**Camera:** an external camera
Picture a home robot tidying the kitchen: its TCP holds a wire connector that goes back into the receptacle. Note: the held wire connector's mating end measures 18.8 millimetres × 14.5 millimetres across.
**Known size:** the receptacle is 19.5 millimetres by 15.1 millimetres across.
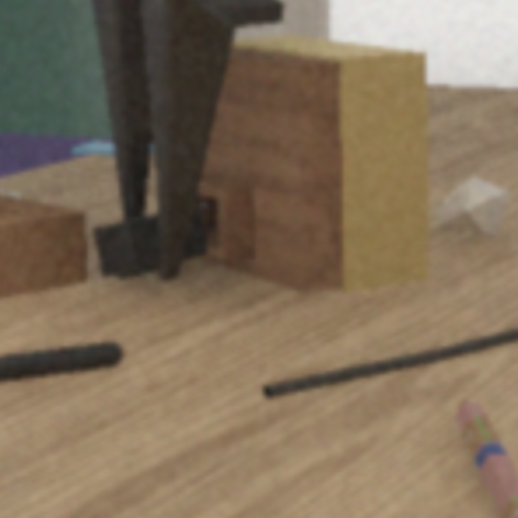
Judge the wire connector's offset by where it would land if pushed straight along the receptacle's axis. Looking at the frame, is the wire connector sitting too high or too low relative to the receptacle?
Too low
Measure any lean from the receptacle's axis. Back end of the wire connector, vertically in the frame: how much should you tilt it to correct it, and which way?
6°, up
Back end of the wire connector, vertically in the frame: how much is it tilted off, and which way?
6°, down
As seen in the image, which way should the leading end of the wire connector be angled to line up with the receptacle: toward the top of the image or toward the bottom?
bottom
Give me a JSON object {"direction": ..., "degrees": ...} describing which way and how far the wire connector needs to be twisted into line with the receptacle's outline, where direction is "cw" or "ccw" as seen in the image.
{"direction": "cw", "degrees": 12}
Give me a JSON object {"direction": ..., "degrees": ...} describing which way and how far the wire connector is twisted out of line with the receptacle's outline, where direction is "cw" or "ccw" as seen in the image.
{"direction": "ccw", "degrees": 12}
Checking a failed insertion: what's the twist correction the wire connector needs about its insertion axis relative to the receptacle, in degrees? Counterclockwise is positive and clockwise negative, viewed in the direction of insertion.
-12°
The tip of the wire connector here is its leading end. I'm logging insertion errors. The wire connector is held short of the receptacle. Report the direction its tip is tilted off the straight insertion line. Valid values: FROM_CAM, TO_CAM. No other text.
FROM_CAM
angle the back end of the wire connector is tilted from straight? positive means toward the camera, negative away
+6°
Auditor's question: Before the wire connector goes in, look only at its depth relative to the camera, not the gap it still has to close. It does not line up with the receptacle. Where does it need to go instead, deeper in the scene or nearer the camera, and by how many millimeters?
Nearer the camera, 4 mm
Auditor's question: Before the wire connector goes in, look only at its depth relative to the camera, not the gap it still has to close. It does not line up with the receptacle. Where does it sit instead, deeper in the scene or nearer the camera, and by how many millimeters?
Deeper in the scene, 4 mm
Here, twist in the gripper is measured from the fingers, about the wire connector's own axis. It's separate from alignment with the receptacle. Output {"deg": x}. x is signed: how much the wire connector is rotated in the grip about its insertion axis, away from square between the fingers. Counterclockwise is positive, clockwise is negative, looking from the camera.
{"deg": 27}
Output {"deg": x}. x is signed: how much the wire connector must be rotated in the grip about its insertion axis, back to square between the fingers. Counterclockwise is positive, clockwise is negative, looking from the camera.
{"deg": -27}
